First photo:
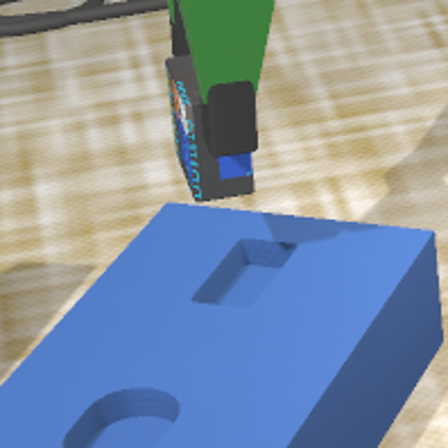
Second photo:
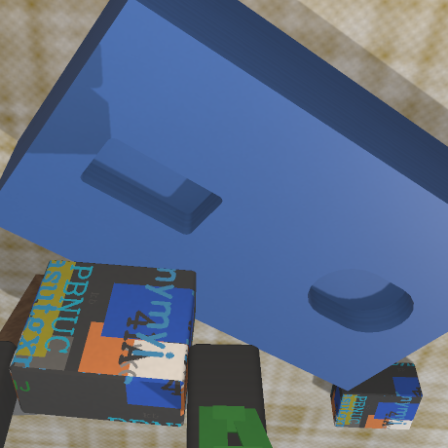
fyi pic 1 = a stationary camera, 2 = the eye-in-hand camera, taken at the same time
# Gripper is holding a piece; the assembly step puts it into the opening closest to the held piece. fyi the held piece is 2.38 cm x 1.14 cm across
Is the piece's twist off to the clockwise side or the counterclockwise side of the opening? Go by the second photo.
counterclockwise
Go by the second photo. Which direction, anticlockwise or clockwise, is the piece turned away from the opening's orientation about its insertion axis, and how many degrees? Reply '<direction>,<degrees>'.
anticlockwise,34
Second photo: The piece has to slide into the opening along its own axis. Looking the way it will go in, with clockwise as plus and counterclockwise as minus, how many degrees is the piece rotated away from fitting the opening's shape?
-34°
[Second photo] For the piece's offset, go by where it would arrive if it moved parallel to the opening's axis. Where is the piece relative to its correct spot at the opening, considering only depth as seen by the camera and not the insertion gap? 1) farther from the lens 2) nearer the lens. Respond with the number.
1
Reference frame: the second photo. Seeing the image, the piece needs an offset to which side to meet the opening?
The right
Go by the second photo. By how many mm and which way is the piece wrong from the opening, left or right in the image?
1.9 mm left
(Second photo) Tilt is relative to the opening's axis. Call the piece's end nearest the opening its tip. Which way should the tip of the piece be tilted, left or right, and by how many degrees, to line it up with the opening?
Left, 2 degrees
